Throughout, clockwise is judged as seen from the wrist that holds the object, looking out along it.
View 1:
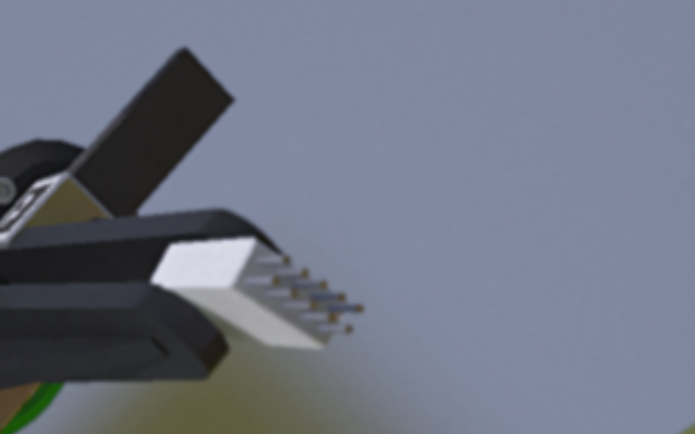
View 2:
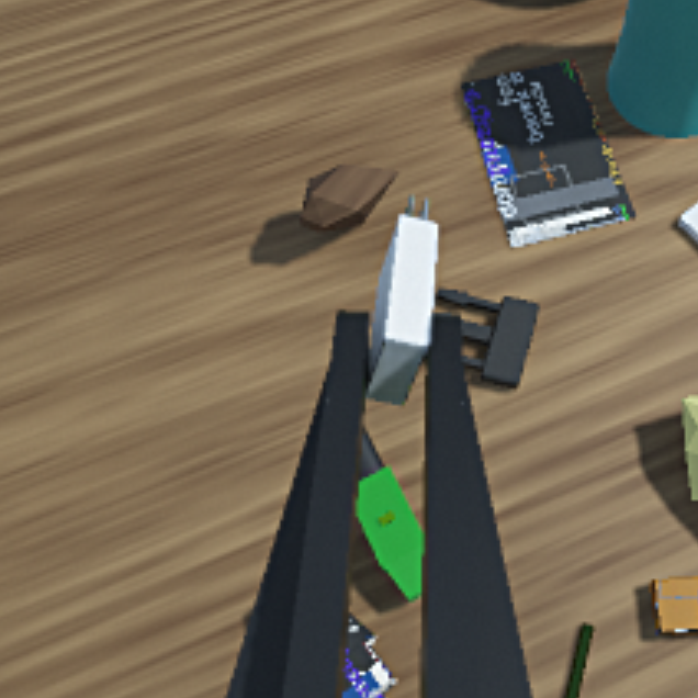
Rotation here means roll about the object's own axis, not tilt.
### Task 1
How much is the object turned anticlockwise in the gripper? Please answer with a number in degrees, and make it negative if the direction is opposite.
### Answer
-12.6
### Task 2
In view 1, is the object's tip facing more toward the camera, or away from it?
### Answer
Toward
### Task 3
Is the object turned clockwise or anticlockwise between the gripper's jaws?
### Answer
Clockwise
